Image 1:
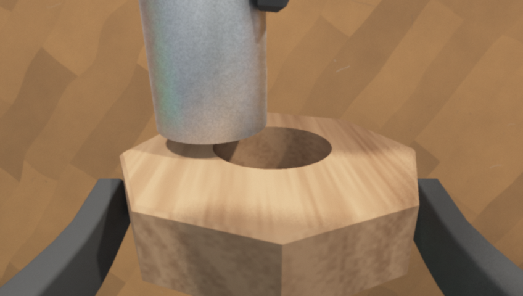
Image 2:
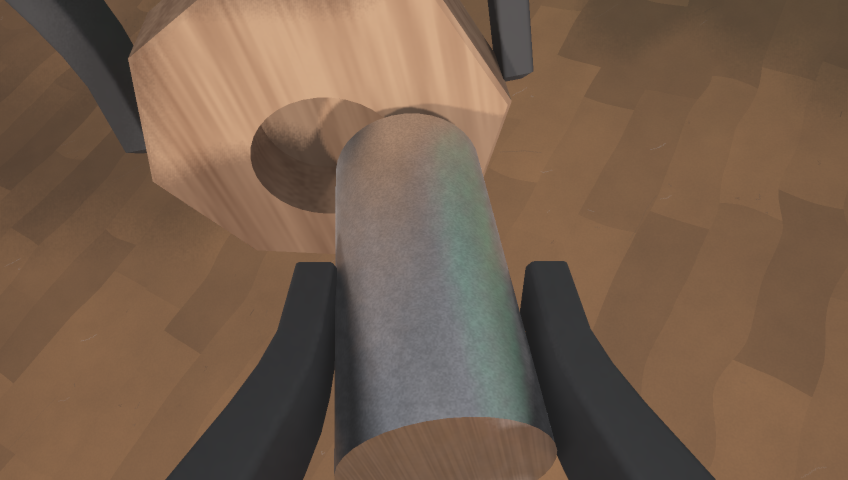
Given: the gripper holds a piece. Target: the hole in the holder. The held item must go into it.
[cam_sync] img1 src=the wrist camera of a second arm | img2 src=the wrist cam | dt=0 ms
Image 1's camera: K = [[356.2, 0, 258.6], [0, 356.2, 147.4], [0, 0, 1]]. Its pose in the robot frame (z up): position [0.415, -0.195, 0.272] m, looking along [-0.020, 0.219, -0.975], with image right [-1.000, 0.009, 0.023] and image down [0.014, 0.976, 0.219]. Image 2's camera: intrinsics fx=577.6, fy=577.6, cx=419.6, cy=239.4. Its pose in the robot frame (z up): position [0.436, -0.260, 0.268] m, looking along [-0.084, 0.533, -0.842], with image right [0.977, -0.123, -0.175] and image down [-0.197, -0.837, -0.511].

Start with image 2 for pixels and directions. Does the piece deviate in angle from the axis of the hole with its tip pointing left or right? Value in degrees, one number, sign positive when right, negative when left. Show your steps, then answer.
Tip at [408, 174]
50 mm back along its center line: [434, 373]
If it were straight, that would be at [433, 382]
The difference has a component of 0.0 px right
At about 6.16 px/mm, that's 0.0 / 6.16 = 0.0 mm
Its tail end leans asin(0.0 / 50) = 0° that way
So: 0
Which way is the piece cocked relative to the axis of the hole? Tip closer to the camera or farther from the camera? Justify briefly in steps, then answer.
Tip at [408, 174]
50 mm back along its center line: [434, 373]
If it were straight, that would be at [433, 382]
The difference has a component of 7.9 px closer to the camera
At about 2.96 px/mm, that's 7.9 / 2.96 = 2.7 mm
Its tail end leans asin(2.7 / 50) = 3° that way, so its tip points farther from the camera
So: Farther
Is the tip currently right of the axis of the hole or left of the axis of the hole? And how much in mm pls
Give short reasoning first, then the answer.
Tip at [408, 174], hole at [328, 161]
Gap along the axis ≈ 5.8 mm
Pushed straight in, it lands at [406, 157]
Its miss has a component of 77.4 px right
Scale that way ≈ 4.46 px/mm
Offset = 77.4 / 4.46 = 17.4 mm
So: Right, 17.4 mm
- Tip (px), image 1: [212, 122]
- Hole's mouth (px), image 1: [271, 144]
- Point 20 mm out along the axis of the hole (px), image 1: [272, 74]
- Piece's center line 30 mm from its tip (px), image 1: [204, 12]
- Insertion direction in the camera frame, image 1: [0.01, 0.93, 0.36]
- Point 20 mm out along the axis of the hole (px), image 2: [328, 227]
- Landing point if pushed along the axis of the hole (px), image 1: [213, 141]
